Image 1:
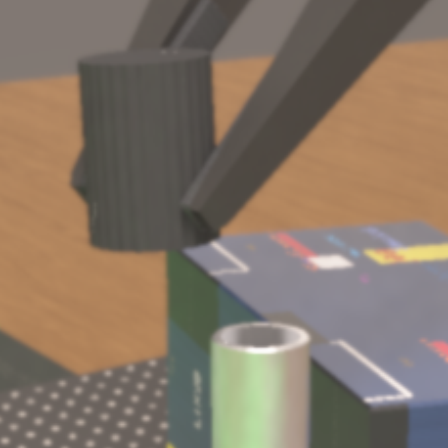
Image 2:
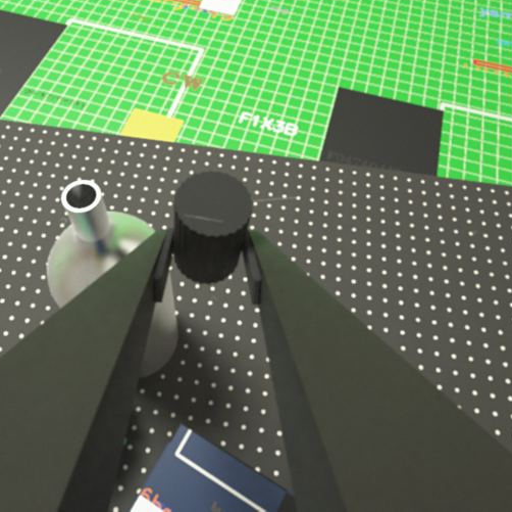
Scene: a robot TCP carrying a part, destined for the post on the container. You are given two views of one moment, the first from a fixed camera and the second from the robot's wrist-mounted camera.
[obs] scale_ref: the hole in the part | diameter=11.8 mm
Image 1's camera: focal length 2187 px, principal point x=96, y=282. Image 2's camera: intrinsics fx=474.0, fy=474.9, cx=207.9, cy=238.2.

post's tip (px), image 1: x=260, y=336
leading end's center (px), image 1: x=155, y=239
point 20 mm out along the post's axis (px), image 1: x=260, y=161
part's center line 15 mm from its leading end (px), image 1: x=148, y=124
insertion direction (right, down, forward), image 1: [0.02, 0.97, 0.25]
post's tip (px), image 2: x=81, y=195
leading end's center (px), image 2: x=206, y=254
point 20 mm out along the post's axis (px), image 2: x=63, y=149
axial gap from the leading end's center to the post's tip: 2 mm
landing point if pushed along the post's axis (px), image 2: x=206, y=257
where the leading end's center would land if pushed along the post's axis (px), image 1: x=155, y=254
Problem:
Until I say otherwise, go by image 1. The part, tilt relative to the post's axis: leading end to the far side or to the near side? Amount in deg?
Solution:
2° to the near side
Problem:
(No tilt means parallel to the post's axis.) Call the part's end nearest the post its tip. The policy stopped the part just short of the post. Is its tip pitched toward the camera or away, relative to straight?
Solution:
Its tip is pitched toward the camera.
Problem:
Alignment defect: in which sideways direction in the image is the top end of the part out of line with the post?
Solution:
Left
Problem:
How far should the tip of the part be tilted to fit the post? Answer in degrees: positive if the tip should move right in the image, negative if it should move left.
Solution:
-3°
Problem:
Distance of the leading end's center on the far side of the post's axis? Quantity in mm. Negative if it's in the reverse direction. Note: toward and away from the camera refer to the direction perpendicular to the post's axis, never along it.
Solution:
38
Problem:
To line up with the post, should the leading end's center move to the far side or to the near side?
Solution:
near side
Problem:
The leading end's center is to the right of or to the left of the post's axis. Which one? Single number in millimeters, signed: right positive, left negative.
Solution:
-13
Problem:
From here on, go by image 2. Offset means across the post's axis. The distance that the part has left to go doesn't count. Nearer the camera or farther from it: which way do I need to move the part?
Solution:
Farther from it.
